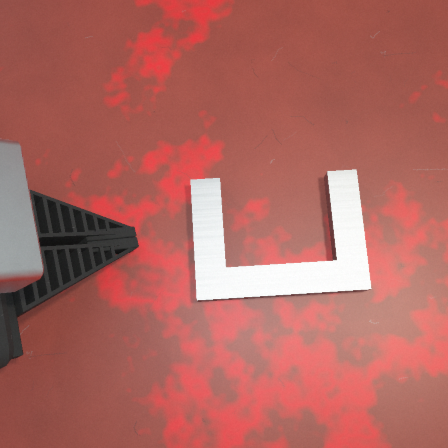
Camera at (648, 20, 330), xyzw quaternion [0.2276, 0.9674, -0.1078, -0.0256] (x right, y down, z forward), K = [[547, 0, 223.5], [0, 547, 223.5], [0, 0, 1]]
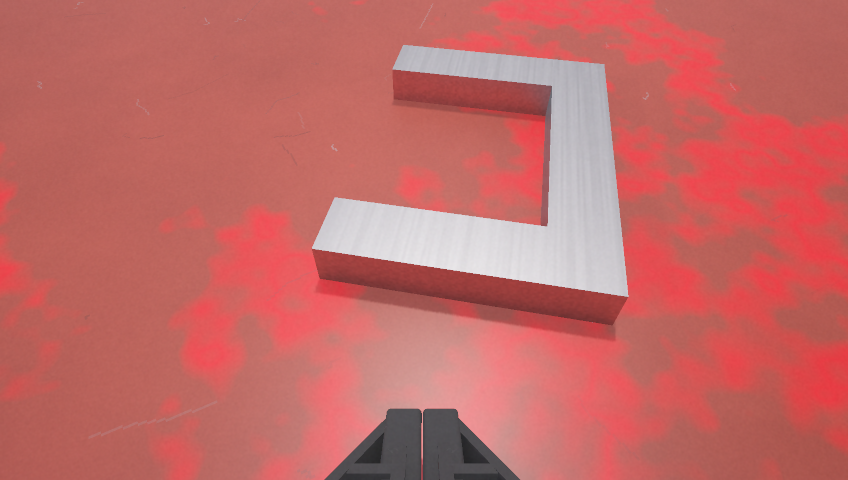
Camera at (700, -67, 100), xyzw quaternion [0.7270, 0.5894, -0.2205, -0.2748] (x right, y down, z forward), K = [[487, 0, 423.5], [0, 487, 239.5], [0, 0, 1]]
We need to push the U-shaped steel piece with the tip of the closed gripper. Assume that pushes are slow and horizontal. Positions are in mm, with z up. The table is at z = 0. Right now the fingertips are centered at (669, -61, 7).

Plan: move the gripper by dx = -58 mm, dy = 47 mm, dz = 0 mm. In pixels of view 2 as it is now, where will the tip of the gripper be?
(543, 195)

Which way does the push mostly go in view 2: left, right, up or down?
up

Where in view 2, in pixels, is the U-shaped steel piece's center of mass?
(512, 157)

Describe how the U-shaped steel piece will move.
It slides, and turns counterclockwise by about 10° (seen from above).

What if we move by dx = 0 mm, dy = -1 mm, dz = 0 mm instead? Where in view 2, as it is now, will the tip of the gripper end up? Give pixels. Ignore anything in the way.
(417, 440)

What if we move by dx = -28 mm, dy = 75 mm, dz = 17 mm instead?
(730, 211)

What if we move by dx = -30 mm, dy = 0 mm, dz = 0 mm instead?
(395, 308)
